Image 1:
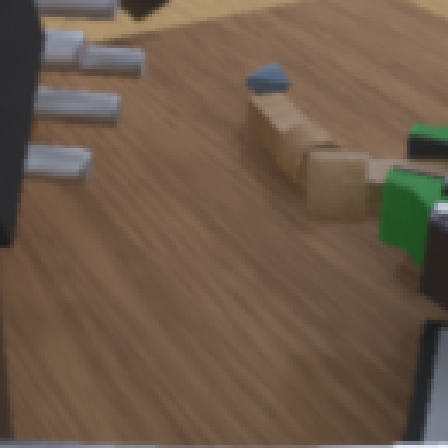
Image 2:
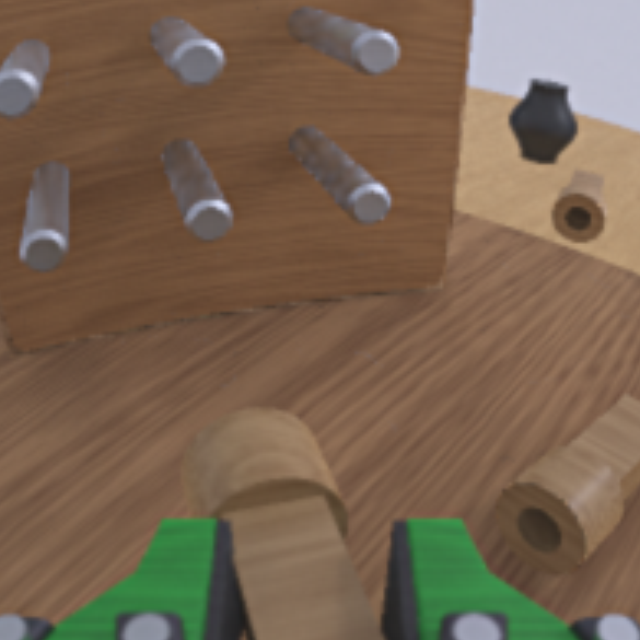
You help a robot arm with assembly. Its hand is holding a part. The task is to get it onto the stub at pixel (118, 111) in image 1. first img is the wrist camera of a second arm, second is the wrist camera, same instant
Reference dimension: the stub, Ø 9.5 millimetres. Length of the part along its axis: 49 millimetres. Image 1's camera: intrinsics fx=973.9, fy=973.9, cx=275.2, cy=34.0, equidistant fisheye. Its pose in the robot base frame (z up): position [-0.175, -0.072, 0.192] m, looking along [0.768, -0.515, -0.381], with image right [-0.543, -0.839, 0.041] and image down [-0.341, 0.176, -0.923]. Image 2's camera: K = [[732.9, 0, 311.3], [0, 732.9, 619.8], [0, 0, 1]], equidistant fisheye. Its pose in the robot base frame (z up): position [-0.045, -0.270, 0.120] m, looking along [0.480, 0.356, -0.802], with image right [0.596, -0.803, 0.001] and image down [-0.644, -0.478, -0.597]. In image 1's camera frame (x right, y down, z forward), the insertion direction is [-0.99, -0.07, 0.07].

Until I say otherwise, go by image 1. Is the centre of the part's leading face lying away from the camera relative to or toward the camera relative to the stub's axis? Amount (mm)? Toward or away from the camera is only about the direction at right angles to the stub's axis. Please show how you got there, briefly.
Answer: Image 1: leading end at [308, 185], stub at [118, 111]
Image 2: leading end at [249, 464], stub at [210, 223]
Let g be the gap along the axis, d the offset away from image 1's camera, and s the offset downward in image 1
s ≈ 16.3 mm
In image 1 it looks 55.0 mm out along the axis: 0.97 g + 0.22 d - 0.01 s = 55.0
In image 2 it looks -8.9 mm across the axis (right is positive): 0.69 d - 0.73 s = -8.9
Solving: g = 55.9 mm, d = 4.3 mm
So: Away, 4.3 mm
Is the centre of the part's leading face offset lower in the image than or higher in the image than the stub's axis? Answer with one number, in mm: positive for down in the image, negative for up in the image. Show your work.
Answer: Leading end at [308, 185], stub at [118, 111]
Gap along the axis ≈ 55.5 mm
Pushed straight on, it lands at [117, 168]
Its miss has a component of 56.6 px down in the image
Scale that way ≈ 3.47 px/mm
Offset = 56.6 / 3.47 = 16.3 mm
So: +16.3
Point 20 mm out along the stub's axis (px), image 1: [187, 117]
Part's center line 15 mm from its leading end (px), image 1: [361, 187]
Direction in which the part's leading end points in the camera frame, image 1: [-1.00, -0.04, 0.08]
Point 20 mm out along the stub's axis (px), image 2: [228, 263]
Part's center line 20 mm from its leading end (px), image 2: [281, 558]
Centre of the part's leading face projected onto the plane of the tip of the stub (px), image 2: [195, 297]
